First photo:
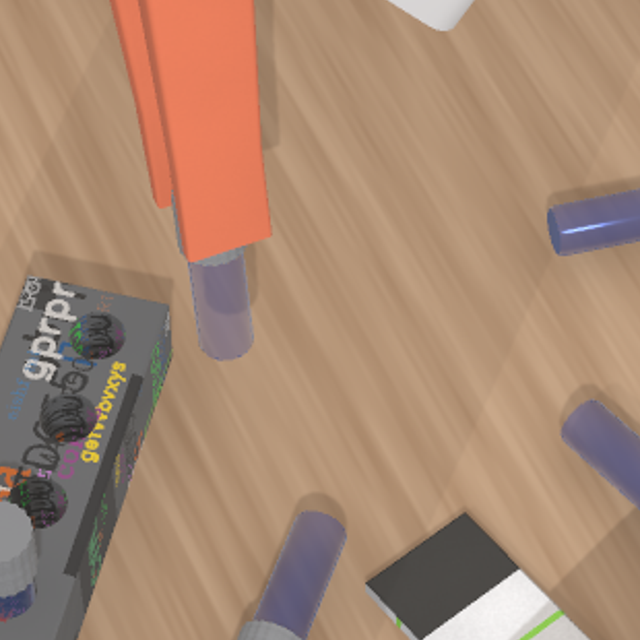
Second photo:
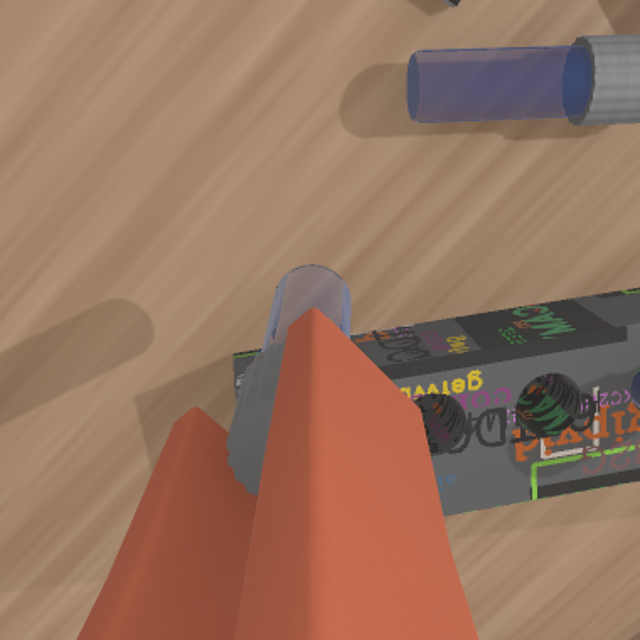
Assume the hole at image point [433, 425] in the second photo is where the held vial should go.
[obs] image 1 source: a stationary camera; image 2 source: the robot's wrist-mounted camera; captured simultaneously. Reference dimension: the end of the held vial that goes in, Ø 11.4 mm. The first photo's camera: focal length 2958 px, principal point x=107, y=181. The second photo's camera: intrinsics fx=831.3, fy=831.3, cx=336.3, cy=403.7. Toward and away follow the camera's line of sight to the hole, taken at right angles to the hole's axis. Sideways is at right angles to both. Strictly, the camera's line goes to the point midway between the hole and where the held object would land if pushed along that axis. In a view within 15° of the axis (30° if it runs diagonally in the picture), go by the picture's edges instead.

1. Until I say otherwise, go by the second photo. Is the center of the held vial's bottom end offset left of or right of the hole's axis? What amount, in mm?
Left, 7.6 mm
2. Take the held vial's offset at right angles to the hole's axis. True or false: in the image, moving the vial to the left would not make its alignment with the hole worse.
False
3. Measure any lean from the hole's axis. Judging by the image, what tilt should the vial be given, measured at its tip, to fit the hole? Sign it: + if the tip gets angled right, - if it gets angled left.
-11°
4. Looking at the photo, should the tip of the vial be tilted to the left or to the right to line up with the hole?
To the left.
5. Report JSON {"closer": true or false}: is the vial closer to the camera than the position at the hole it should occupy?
{"closer": true}
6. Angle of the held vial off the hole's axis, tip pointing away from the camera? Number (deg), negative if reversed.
-3
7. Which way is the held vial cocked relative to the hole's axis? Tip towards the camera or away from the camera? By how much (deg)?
Towards, 3 degrees
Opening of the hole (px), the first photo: x=68, y=417
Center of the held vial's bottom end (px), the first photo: x=226, y=343
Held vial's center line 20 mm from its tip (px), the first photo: x=217, y=272
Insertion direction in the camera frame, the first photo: [0.06, 0.61, 0.79]
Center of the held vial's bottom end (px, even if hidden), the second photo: x=312, y=298
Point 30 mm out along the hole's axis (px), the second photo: x=482, y=507
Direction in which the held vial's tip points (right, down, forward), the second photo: [0.02, -0.50, 0.87]
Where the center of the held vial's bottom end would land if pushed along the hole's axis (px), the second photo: x=305, y=280
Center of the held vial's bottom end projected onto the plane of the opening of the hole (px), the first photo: x=228, y=373
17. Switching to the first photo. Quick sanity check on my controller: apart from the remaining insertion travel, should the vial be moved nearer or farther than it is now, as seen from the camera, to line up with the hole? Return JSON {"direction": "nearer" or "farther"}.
{"direction": "nearer"}
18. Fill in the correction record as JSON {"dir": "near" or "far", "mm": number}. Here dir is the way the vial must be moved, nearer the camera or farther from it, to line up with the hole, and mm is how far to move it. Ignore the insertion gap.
{"dir": "near", "mm": 7.6}
